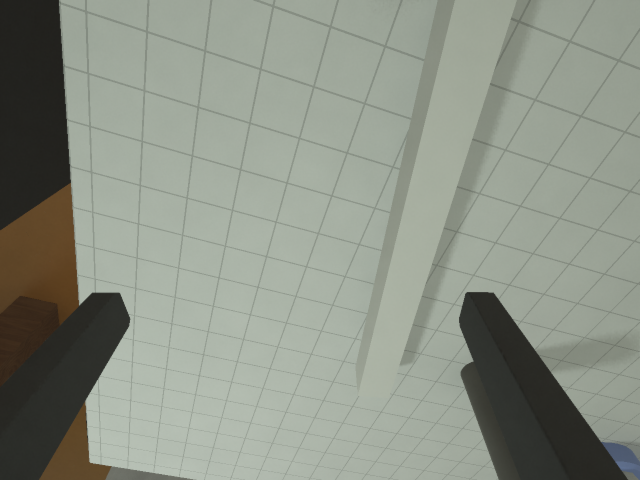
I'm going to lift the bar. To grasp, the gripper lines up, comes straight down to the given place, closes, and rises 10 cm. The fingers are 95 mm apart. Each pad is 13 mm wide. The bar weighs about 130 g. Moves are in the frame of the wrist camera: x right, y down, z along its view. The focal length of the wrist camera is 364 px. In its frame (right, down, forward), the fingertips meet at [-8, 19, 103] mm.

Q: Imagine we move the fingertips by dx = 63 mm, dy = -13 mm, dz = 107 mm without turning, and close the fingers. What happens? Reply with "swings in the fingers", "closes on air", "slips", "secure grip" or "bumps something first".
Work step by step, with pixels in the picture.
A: Open fingertips: [333, 250] and [499, 250]
Their height above the table: 16 mm
Way in: clear.
The fingers overlap it by 9 mm from their tips.
Width at the pads: 24 mm
Once gripped, the pads press on it about 5° from head-on.
Weight: about 130 g
Center of mass: [407, 248], 1 mm horizontally from the middle of where it's gripped
The pads can hold that.
Answer: secure grip
